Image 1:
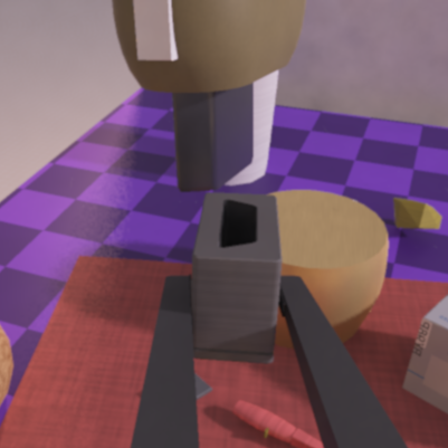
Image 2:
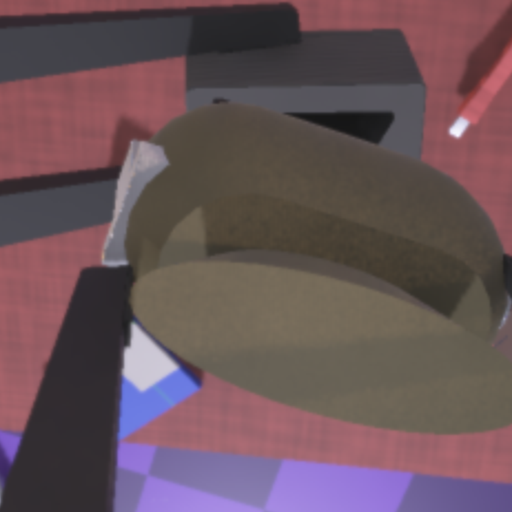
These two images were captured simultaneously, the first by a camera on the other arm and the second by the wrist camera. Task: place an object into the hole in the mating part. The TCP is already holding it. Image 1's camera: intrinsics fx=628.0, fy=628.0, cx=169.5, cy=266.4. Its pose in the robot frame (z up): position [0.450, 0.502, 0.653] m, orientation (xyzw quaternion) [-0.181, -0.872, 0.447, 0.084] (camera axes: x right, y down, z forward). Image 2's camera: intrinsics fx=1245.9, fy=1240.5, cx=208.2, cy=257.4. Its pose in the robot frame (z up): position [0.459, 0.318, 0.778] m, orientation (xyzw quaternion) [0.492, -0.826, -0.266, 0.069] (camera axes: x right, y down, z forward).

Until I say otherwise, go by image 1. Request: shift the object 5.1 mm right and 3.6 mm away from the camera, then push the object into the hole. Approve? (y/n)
No. Swing the object's rear end 3° right, pivoting on its tip. Twist it 21° counterclockwise, as seen from its rear end. Then make that move, and slide it straight in.

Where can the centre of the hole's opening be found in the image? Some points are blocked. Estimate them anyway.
(239, 222)

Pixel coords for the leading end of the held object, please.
(221, 174)

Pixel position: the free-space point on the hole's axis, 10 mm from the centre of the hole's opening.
(241, 185)

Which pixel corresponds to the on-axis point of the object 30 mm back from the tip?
(217, 45)

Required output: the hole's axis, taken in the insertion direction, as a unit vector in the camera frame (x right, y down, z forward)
[0.00, 0.89, 0.45]

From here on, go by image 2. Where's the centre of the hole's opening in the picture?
(305, 135)

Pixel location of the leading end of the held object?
(291, 144)

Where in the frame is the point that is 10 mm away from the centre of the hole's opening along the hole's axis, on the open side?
(309, 159)

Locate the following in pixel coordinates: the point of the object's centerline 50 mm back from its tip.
(320, 277)

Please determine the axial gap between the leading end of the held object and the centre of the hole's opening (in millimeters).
13.9 mm

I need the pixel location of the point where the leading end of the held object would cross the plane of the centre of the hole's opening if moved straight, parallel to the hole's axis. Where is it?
(285, 111)

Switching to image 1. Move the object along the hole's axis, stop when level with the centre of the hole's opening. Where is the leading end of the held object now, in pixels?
(219, 226)

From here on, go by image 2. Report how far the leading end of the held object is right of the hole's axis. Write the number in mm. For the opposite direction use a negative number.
-2.7
